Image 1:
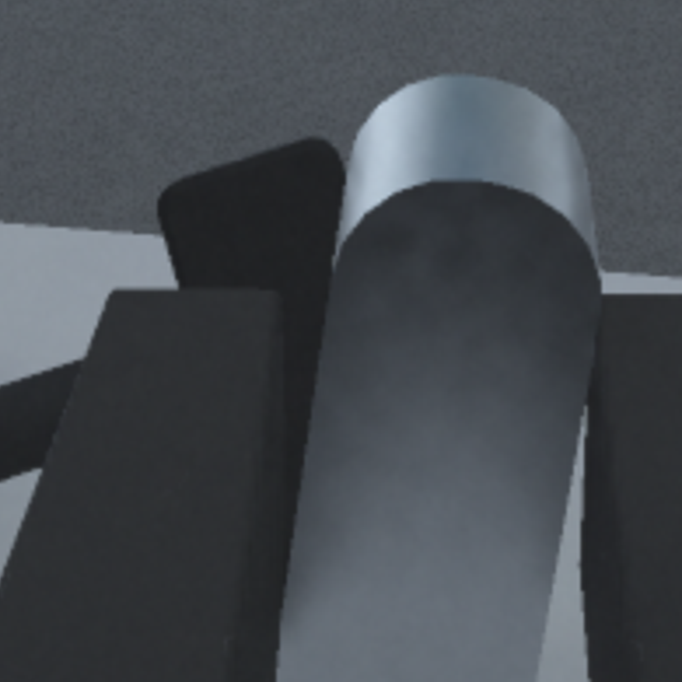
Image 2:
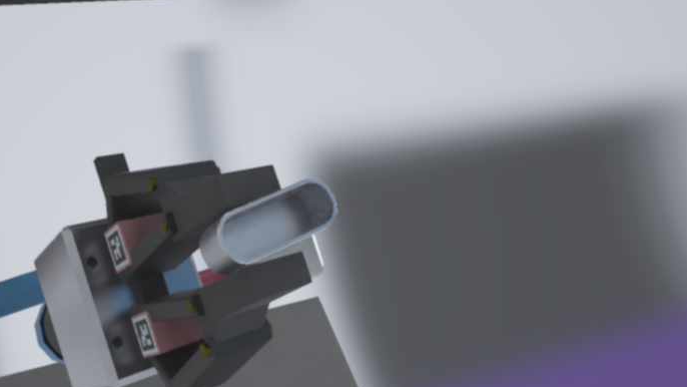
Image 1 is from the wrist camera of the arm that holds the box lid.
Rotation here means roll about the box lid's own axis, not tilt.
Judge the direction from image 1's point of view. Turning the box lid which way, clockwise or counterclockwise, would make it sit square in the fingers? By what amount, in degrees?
Counterclockwise, 8°

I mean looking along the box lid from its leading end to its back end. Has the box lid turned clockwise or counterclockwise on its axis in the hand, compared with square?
Counterclockwise

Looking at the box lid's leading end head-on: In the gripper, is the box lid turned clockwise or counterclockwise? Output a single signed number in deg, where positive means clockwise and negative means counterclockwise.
-8
